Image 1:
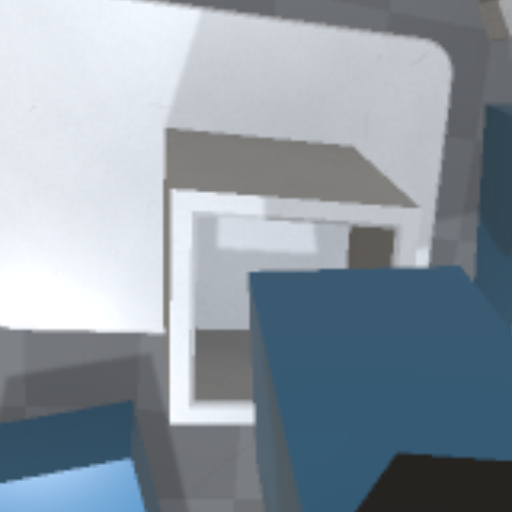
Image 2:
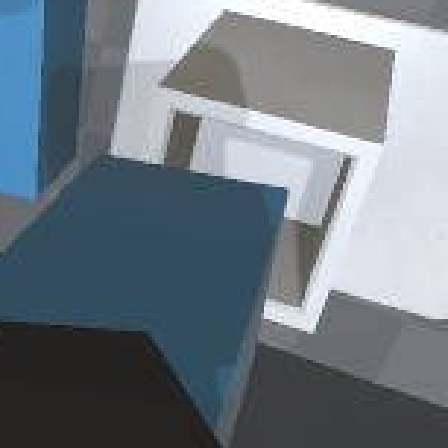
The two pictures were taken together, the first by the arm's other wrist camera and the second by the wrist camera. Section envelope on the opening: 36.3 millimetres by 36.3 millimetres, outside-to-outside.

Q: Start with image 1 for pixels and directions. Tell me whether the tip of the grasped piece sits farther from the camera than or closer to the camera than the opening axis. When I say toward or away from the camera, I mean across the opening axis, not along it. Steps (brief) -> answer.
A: Image 1: tip at [356, 364], opening at [294, 317]
Image 2: tip at [178, 257], opening at [238, 214]
Let g be the gap along the axis, d the offset away from image 1's camera, and s the offset to the right in image 1
s ≈ 6.4 mm
In image 1 it looks 11.3 mm out along the axis: 0.35 g + 0.93 d - 0.05 s = 11.3
In image 2 it looks 11.6 mm out along the axis: 0.45 g - 0.73 d + 0.51 s = 11.6
Solving: g = 24.1 mm, d = 3.4 mm
Answer: farther
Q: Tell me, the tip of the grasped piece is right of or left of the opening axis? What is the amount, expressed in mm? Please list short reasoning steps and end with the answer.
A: Tip at [356, 364], opening at [294, 317]
Gap along the axis ≈ 24.0 mm
Pushed straight in, it lands at [332, 318]
Its miss has a component of 33.5 px right
Scale that way ≈ 5.22 px/mm
Offset = 33.5 / 5.22 = 6.4 mm
Answer: right, 6.4 mm
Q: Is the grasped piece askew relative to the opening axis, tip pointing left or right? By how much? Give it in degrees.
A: right, 2°
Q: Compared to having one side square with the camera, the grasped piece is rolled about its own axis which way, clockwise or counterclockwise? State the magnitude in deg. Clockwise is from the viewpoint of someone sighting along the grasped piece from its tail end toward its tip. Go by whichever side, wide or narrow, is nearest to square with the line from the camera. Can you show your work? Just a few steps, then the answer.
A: Across its tip, its midline runs from [252, 370] to [453, 359]
Square to the camera, that would run from [260, 402] to [449, 327]
So it's rolled about 20° clockwise
Answer: clockwise, 20°
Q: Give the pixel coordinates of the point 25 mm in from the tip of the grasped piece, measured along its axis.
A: [385, 437]
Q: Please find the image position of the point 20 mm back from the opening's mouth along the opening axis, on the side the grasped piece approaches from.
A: [310, 355]
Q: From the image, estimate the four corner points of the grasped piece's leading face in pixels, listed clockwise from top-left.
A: [247, 271], [460, 265], [447, 443], [256, 459]
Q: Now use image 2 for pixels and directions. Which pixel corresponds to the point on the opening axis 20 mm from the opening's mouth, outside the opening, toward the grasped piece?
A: [219, 258]
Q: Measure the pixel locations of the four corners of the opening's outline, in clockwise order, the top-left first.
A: [173, 112], [352, 160], [299, 310], [141, 261]
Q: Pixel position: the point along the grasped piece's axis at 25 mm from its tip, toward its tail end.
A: [145, 318]
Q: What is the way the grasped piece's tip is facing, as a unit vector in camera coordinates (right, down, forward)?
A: [0.32, -0.43, 0.84]
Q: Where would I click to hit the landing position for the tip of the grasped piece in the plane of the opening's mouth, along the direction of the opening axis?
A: [205, 205]
